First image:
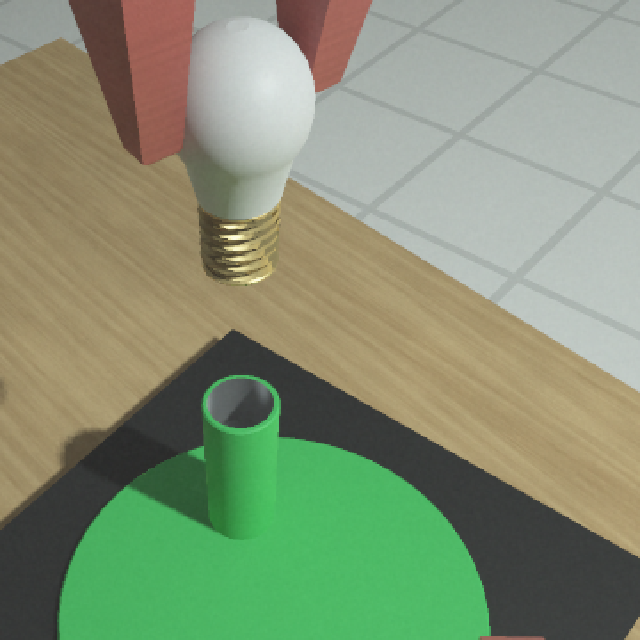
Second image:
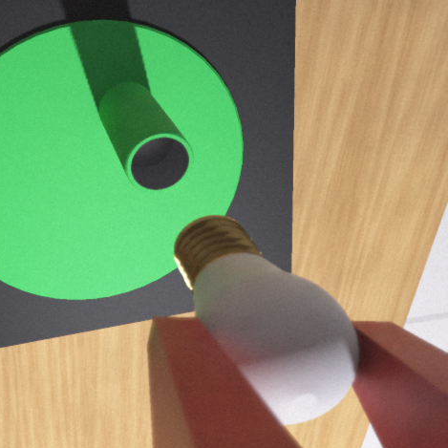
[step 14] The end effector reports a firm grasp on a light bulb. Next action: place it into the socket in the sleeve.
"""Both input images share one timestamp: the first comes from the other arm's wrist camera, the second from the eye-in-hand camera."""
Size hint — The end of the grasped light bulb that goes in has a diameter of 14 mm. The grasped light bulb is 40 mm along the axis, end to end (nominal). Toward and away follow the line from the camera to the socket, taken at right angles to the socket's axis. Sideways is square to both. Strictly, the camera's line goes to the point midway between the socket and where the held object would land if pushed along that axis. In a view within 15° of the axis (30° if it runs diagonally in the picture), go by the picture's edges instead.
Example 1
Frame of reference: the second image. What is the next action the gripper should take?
It's lined up and straight, so push it straight in.
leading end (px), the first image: (239, 262)
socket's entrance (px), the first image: (240, 402)
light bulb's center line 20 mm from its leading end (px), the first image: (238, 159)
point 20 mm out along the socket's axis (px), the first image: (239, 334)
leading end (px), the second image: (208, 243)
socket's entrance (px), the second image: (159, 164)
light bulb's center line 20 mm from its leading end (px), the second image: (247, 308)
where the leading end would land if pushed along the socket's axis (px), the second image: (159, 164)
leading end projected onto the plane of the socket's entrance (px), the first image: (240, 402)
